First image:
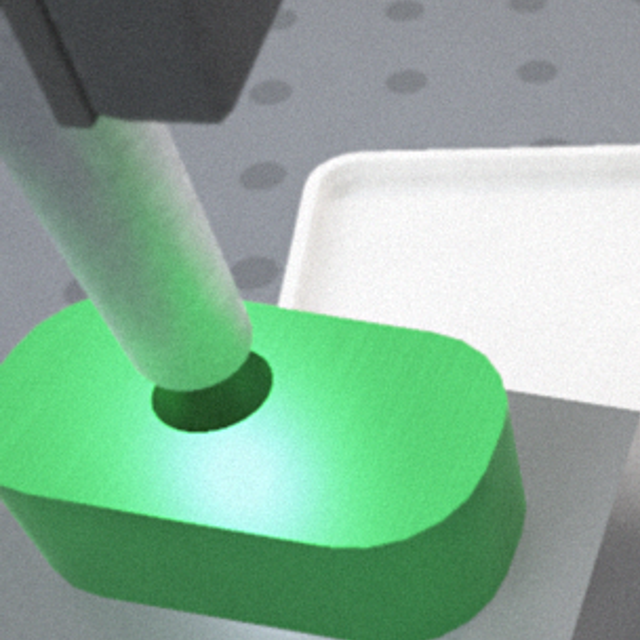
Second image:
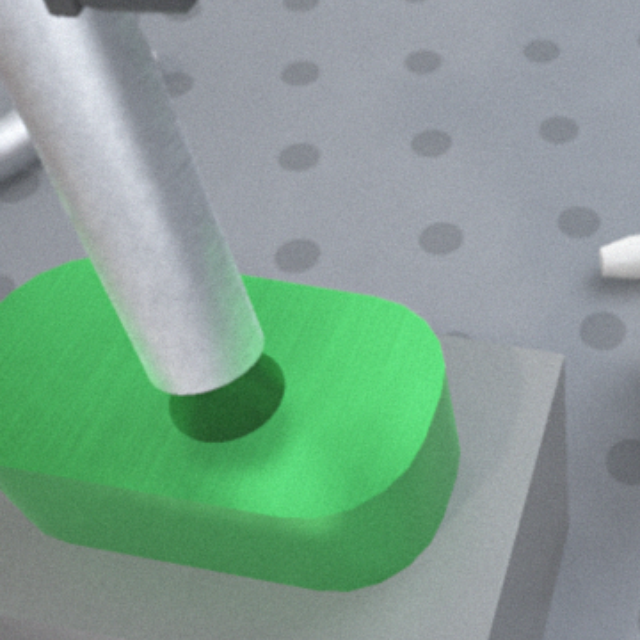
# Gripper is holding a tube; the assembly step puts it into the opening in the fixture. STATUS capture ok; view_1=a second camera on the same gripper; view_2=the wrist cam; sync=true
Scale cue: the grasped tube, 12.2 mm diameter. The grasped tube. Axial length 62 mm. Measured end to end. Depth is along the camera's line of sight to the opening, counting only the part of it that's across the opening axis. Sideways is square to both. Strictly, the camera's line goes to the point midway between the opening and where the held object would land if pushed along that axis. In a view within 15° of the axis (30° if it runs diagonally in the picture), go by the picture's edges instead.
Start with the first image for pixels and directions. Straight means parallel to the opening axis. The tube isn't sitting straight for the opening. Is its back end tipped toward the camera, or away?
Toward

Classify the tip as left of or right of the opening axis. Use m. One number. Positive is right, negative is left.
0.0001
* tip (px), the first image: (191, 338)
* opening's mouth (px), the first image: (212, 388)
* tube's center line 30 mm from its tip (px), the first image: (93, 156)
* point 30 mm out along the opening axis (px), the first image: (110, 168)
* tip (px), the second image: (206, 354)
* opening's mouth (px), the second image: (227, 393)
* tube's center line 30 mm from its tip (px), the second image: (98, 110)
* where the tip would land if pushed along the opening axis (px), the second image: (226, 393)
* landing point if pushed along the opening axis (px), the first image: (214, 388)
